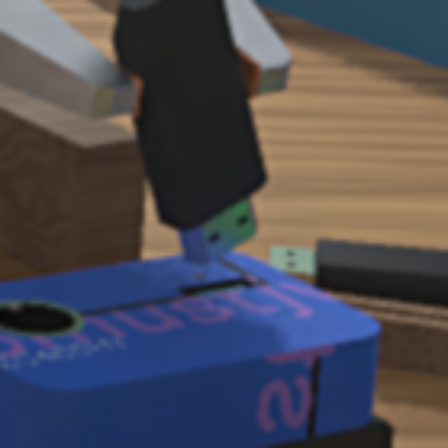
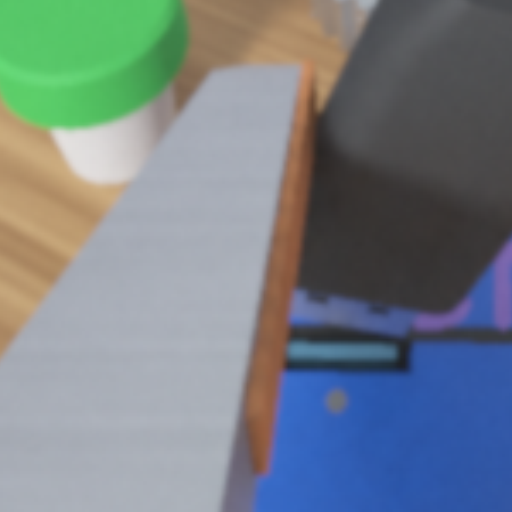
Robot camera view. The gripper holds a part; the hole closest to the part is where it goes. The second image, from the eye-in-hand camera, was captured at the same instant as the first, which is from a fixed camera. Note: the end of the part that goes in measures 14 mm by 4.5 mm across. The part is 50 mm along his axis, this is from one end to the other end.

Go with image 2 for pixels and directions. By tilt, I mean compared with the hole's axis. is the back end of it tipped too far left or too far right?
right
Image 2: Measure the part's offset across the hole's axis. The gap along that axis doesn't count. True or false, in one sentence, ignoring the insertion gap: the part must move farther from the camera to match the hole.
False, it must not move farther from the camera.
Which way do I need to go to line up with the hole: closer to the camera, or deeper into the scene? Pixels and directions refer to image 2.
Closer to the camera.
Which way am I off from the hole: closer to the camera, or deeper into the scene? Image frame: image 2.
Deeper into the scene.
